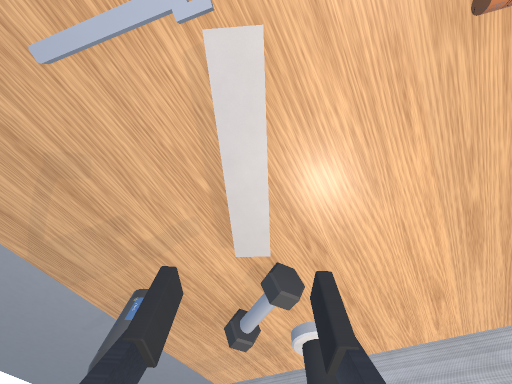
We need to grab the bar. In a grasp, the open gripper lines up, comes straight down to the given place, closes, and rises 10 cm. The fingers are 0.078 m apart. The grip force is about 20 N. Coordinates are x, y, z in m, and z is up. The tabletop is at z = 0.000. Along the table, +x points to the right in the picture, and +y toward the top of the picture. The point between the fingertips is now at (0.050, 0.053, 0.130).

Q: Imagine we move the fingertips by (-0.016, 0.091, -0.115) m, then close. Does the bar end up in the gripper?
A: Yes

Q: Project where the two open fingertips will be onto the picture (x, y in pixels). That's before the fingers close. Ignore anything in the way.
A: (190, 98) and (279, 99)

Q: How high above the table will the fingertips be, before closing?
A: 0.014 m

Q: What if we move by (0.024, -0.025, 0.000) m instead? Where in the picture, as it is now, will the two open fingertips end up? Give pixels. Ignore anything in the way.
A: (223, 307) and (344, 311)
